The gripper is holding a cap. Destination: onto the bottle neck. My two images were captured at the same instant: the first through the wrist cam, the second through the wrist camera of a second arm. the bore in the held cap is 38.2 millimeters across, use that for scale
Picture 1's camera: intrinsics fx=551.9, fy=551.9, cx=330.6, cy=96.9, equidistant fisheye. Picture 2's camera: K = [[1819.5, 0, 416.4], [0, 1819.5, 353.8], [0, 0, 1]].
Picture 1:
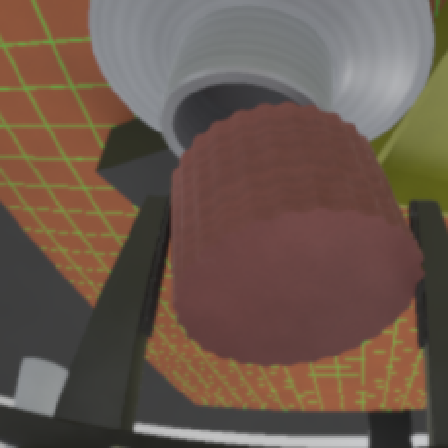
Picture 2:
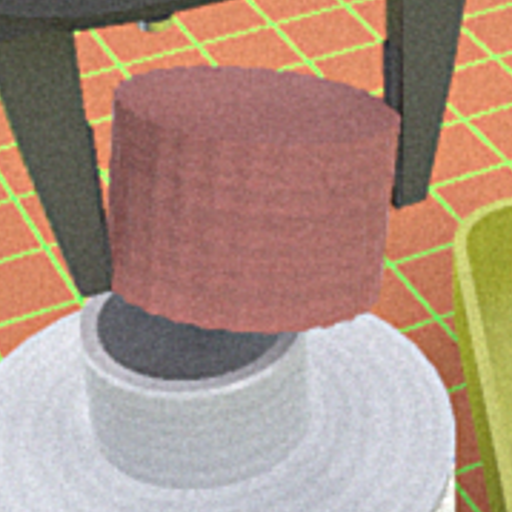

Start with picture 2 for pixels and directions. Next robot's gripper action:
Swing the cap's back end 9° left and 16° to the near side, pivoting on its leading end. Move the cap 9 mm left and 4 mm to the far side. Then slide it straight on.
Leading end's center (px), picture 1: (276, 191)
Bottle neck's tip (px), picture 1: (243, 134)
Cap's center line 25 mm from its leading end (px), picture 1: (298, 287)
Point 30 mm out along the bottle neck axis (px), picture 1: (224, 265)
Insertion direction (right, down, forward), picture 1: [0.01, -0.71, 0.70]
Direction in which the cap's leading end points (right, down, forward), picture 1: [-0.22, -0.52, 0.82]
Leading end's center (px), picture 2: (243, 279)
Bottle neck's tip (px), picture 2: (191, 318)
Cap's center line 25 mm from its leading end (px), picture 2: (256, 122)
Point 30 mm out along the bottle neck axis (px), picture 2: (173, 160)
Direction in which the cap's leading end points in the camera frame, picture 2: [-0.11, 0.92, 0.38]
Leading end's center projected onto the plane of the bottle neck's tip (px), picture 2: (247, 328)
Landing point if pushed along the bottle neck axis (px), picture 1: (280, 154)
